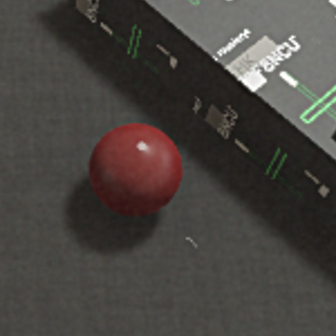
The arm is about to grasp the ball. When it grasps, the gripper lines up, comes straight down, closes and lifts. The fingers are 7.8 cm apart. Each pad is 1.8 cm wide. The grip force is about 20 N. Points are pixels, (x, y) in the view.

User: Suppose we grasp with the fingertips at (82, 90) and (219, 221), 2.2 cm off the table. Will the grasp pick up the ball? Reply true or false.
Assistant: true
